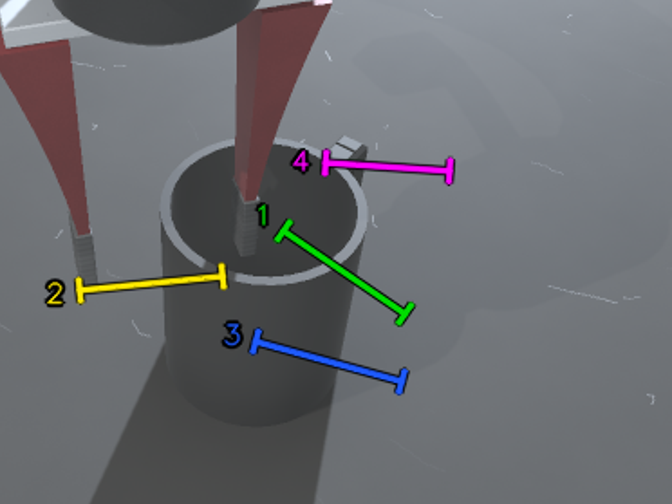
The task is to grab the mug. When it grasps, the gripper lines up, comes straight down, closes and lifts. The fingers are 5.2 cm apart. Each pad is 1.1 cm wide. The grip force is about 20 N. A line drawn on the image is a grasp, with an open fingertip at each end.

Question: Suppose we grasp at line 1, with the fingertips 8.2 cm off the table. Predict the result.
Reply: It's held firmly, and lifts cleanly.
